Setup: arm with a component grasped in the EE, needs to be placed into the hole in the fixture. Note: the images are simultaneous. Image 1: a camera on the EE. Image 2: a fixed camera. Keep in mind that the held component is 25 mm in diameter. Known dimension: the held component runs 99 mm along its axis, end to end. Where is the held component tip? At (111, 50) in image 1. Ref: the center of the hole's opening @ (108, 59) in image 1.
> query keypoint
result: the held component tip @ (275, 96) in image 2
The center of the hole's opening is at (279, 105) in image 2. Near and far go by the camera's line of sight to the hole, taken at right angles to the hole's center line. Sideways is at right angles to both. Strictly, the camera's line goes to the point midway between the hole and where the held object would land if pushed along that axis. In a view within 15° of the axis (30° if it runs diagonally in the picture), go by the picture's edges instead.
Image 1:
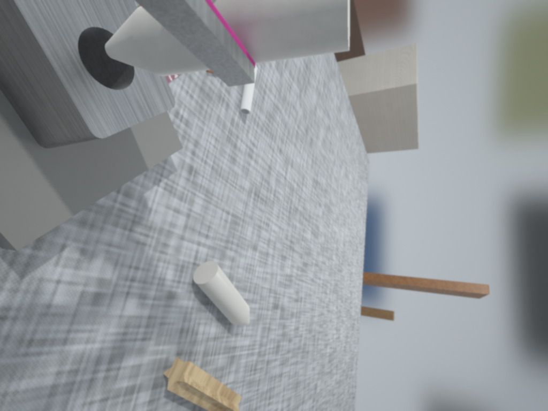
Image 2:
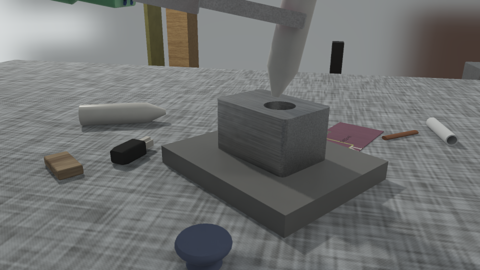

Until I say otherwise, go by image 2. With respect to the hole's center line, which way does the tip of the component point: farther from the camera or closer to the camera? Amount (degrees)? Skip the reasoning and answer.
2° closer

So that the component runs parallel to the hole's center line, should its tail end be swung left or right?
left

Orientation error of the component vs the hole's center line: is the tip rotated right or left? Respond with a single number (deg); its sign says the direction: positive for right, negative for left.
-11

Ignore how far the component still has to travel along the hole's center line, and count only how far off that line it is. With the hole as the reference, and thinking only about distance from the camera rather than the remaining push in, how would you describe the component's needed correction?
Further from the camera

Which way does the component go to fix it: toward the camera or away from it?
Away from the camera, 0.8 mm.
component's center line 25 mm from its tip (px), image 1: (160, 42)
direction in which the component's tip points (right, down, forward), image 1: [-0.96, -0.01, 0.28]
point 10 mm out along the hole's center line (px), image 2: (280, 93)
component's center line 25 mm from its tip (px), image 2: (283, 65)
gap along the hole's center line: 7.8 mm
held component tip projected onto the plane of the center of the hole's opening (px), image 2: (275, 105)
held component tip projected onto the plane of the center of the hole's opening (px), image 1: (100, 55)
